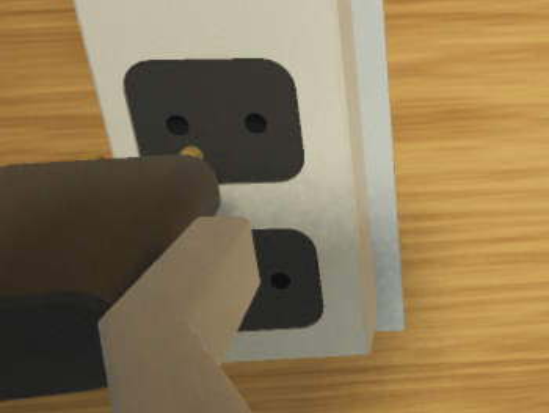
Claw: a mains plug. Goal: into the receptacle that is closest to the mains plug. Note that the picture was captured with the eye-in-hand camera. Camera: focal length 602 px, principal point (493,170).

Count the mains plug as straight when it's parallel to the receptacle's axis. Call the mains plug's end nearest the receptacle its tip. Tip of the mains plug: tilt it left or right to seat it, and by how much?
Right by 6°

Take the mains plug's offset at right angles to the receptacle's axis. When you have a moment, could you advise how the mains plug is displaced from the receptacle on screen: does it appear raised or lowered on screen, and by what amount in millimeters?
Raised, 0.7 mm

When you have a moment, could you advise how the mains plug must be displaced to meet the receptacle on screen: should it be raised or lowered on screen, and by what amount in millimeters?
Lowered, 0.7 mm

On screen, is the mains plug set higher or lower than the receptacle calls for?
higher

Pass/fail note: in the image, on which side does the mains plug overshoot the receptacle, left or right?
Left
